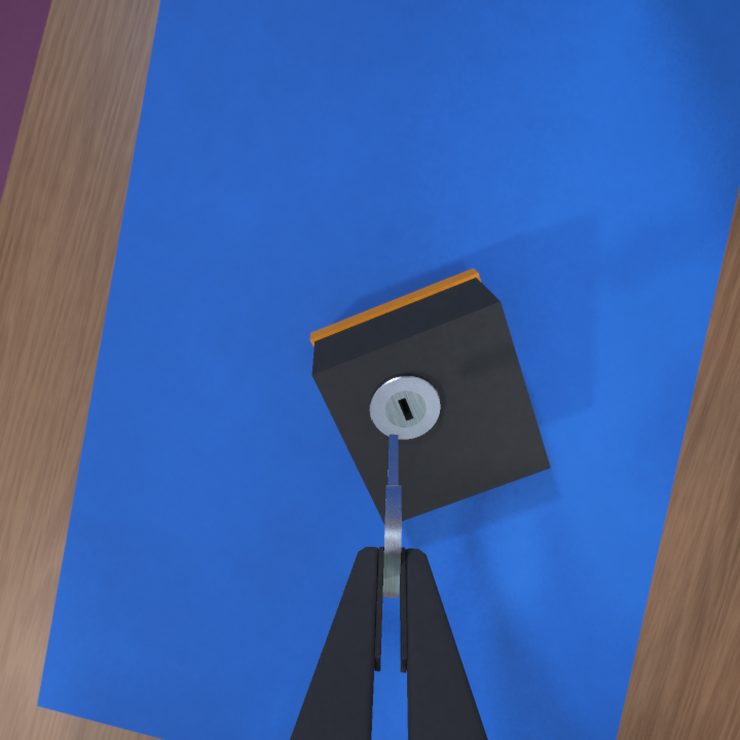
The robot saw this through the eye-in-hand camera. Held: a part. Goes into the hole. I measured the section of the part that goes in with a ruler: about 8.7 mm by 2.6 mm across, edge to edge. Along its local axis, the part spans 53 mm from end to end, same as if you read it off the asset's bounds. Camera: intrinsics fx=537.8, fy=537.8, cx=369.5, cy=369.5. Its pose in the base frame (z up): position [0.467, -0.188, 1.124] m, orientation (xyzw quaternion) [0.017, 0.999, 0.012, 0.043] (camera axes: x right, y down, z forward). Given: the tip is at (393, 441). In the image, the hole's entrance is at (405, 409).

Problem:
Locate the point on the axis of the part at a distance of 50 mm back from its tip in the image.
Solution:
(391, 565)
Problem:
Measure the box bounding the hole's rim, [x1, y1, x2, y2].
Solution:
[397, 397, 413, 421]
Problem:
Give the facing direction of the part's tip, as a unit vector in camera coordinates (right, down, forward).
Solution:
[0.05, -0.43, 0.90]
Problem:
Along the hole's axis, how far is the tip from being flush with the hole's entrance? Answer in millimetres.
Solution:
27.4 mm
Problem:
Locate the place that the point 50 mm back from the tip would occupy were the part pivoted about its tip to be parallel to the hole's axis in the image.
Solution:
(417, 559)
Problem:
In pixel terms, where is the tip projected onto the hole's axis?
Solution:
(417, 450)
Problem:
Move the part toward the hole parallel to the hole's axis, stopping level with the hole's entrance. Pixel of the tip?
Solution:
(384, 400)
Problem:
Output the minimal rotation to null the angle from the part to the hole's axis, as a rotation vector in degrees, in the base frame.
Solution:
[1, -6, 3]
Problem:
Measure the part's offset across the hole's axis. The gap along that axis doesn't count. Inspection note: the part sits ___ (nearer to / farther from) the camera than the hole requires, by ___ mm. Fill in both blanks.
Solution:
Nearer to, 5.3 mm
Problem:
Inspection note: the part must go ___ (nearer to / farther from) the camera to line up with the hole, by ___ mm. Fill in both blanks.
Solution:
Farther from, 5.3 mm
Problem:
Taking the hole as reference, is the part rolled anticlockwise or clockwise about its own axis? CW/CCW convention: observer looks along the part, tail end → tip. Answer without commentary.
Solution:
clockwise
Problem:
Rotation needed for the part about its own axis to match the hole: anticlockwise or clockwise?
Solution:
anticlockwise
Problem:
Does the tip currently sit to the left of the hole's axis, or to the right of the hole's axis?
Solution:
left
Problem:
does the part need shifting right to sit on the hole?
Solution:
yes
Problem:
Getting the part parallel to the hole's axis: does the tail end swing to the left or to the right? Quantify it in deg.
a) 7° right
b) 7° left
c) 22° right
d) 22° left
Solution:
a
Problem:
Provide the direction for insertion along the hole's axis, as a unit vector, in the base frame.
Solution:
[0.13, -0.38, -0.91]
